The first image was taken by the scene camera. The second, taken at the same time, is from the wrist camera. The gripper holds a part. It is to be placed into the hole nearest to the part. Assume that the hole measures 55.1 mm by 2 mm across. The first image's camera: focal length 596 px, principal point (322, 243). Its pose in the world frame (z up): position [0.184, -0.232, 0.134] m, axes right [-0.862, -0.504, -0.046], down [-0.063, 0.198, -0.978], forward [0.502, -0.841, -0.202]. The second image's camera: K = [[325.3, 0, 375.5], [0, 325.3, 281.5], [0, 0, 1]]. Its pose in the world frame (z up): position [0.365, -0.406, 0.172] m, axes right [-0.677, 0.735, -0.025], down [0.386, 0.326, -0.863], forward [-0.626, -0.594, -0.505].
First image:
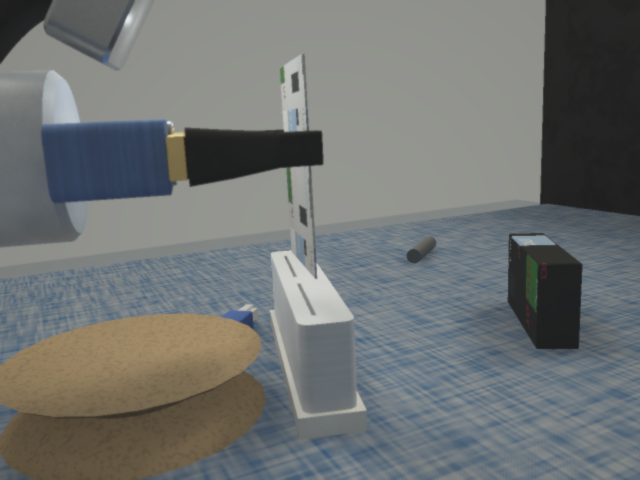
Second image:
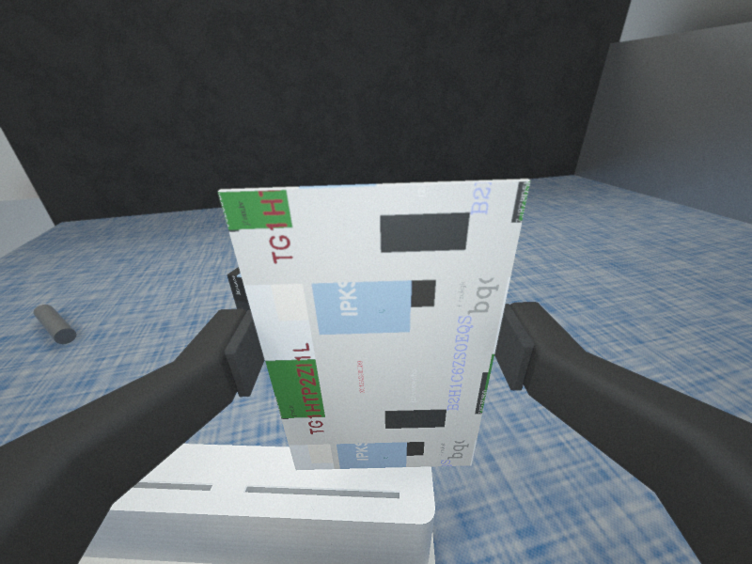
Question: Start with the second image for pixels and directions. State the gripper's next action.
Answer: Turn the part 3 degrees clockwise, as seen from its upper end. Move the part 20.9 mm left and 8.1 mm away from the camera. Then push it straight in.
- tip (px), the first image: (303, 264)
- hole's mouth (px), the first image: (305, 297)
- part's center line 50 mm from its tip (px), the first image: (296, 149)
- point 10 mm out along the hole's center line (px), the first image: (304, 277)
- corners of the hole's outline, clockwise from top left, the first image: (296, 283), (300, 282), (316, 314), (311, 315)
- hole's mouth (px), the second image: (321, 491)
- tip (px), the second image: (383, 466)
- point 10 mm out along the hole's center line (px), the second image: (318, 475)
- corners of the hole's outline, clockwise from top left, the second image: (248, 485), (398, 491), (398, 497), (245, 491)
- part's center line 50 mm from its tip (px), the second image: (379, 343)
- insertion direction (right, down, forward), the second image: [0.03, 0.86, 0.50]
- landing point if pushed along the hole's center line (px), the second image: (384, 503)
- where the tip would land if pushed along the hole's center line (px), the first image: (305, 312)
